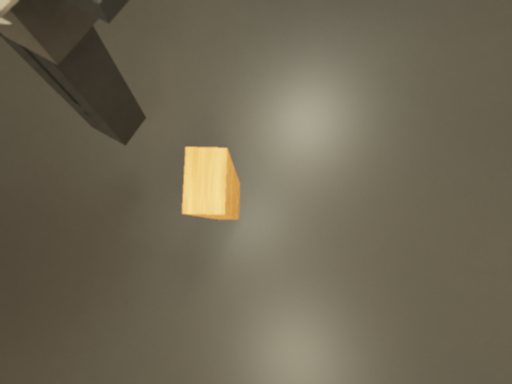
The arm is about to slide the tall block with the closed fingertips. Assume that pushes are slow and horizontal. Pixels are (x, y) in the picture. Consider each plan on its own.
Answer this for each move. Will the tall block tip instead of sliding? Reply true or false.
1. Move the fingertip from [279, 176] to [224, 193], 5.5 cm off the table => true
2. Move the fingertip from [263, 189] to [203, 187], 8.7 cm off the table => true
